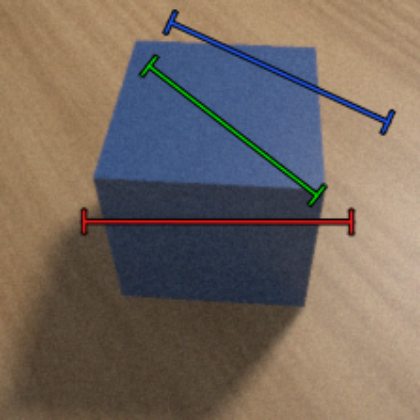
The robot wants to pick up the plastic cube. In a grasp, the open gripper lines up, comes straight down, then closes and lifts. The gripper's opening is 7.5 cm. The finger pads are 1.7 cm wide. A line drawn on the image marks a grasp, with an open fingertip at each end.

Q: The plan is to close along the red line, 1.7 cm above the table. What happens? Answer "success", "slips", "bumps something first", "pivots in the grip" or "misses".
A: success
